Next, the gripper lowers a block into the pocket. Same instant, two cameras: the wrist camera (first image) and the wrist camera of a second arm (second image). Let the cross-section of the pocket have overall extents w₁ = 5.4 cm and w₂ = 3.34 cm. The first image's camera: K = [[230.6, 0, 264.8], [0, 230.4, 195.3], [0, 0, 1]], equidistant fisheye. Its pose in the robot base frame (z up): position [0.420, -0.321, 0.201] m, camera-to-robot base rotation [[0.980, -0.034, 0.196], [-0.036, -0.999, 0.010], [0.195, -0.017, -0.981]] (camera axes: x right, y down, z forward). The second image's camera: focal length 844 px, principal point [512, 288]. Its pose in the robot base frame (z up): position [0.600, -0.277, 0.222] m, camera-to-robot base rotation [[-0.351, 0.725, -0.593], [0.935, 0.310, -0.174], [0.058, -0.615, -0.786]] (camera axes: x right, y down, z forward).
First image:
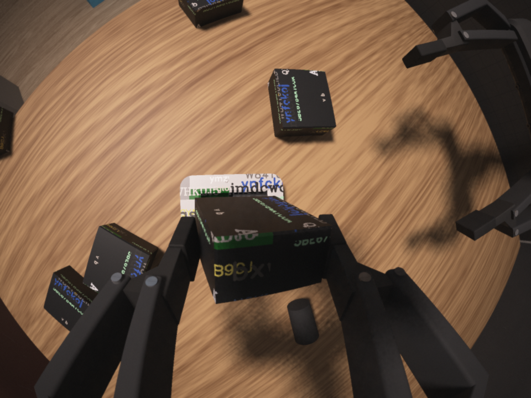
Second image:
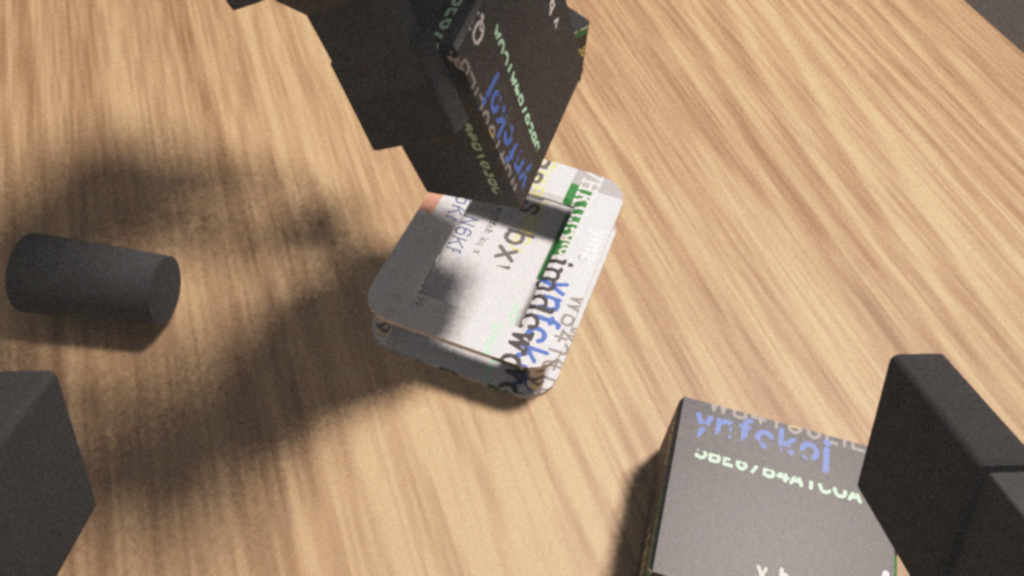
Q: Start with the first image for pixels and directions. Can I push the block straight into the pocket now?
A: No. Swing the block's back end 13 degrees left and 14 degrees up in the image, pivoting on its leading end. Turn it 2 degrees counterclockwise, as seen from its back end. Move the block 3 mm right. Then slide it straight in.
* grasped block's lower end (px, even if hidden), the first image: [235, 219]
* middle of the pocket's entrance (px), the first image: [235, 213]
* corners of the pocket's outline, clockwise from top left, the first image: [200, 193], [267, 191], [269, 231], [202, 235]
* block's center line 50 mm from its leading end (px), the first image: [270, 257]
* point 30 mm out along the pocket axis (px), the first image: [238, 215]
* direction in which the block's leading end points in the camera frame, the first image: [-0.40, -0.23, 0.89]
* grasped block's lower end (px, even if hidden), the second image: [507, 132]
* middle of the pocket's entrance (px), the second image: [500, 245]
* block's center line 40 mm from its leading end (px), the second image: [465, 22]
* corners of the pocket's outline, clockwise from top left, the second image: [482, 176], [575, 204], [519, 325], [417, 291]
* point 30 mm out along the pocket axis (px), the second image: [504, 178]
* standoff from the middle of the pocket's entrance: 45 mm
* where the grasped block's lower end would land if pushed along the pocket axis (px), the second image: [500, 238]
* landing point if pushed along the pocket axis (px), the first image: [231, 214]
